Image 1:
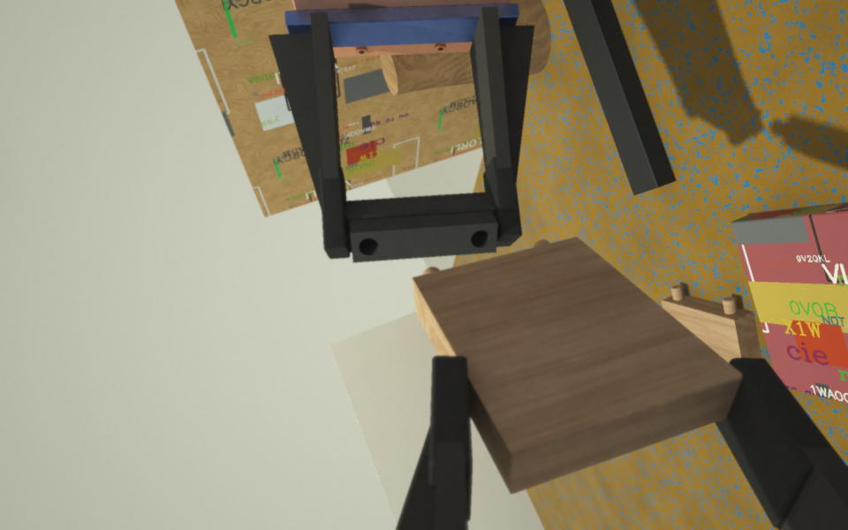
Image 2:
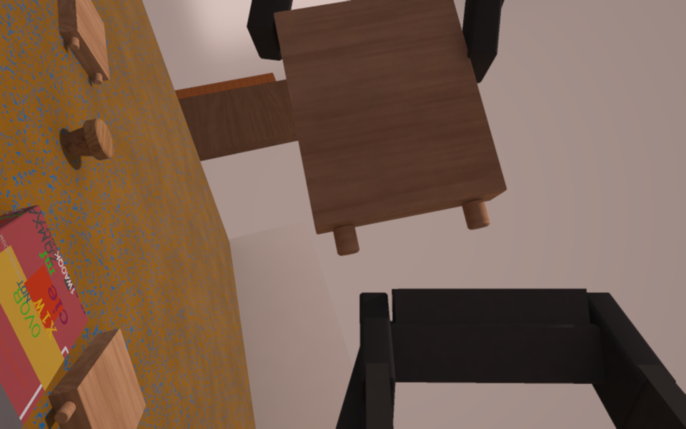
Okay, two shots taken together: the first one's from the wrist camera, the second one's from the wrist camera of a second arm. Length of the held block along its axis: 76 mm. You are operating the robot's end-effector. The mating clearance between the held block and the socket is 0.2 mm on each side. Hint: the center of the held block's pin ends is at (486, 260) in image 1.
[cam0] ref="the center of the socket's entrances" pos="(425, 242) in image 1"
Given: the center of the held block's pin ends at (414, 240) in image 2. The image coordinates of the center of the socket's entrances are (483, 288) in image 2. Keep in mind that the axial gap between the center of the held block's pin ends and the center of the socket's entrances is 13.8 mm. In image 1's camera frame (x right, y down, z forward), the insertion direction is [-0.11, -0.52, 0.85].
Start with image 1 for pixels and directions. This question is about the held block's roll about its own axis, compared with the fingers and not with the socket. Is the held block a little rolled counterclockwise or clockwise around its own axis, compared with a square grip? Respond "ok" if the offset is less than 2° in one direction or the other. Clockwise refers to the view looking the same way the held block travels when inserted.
counterclockwise

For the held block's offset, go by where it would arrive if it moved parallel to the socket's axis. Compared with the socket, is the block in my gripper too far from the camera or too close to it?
It's too far from the camera.

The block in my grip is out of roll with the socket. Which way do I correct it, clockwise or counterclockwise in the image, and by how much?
Clockwise, by 4°.

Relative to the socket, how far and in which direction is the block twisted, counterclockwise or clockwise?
It's twisted 4° counterclockwise.

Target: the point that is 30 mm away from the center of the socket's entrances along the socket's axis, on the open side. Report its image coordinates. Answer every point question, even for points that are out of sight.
(436, 291)

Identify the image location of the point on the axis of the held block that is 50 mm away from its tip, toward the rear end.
(566, 356)

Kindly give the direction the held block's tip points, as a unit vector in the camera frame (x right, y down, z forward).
[-0.31, -0.49, 0.81]

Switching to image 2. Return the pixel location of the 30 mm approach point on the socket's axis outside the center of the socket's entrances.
(477, 185)

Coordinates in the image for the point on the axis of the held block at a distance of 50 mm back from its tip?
(378, 84)

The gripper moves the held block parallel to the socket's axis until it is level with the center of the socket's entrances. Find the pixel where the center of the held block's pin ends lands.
(416, 288)

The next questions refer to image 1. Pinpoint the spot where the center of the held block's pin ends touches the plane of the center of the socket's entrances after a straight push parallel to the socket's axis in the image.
(478, 240)
